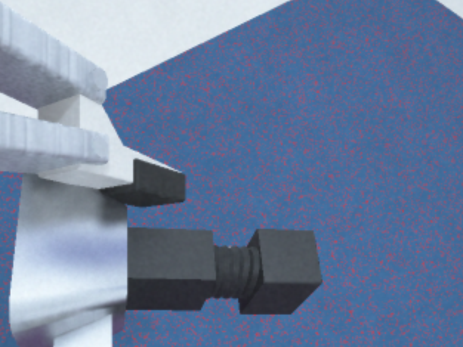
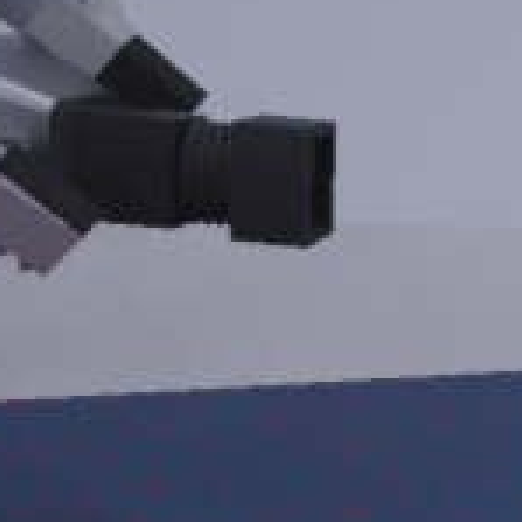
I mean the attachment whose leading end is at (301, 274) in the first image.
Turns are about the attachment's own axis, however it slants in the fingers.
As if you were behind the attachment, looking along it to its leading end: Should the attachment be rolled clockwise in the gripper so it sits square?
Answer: yes

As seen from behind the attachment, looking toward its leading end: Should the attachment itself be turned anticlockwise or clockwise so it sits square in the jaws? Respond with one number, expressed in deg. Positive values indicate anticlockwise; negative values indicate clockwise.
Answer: -23

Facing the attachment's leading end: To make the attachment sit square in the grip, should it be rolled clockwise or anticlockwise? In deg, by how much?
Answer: 23° anticlockwise

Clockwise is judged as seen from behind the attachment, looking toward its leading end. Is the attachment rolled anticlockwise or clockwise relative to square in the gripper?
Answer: anticlockwise
